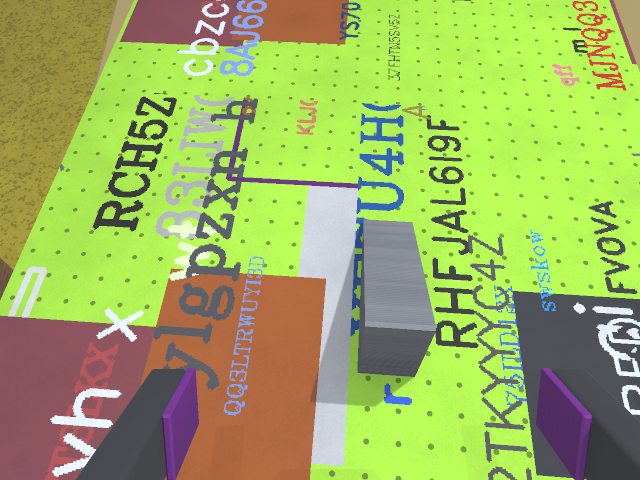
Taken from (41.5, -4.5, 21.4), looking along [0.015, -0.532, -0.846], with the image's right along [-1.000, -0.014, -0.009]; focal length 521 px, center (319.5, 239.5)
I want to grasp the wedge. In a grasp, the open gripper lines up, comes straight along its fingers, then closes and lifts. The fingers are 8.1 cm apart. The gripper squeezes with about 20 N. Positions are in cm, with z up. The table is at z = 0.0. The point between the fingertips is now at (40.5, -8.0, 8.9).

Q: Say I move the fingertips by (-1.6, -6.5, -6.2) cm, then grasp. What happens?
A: It's held firmly, and lifts cleanly.

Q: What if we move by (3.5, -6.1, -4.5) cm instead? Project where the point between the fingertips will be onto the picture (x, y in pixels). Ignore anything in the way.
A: (259, 265)

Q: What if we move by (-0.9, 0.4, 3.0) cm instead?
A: (428, 372)
